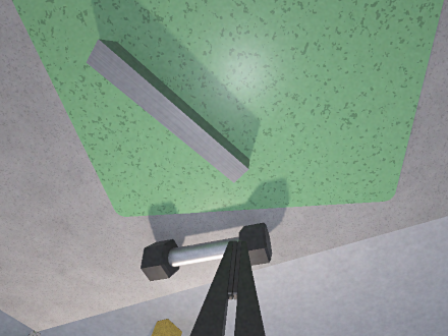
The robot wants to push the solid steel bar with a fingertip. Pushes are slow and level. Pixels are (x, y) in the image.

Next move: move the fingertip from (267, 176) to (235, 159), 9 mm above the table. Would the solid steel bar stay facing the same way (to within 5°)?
Yes.
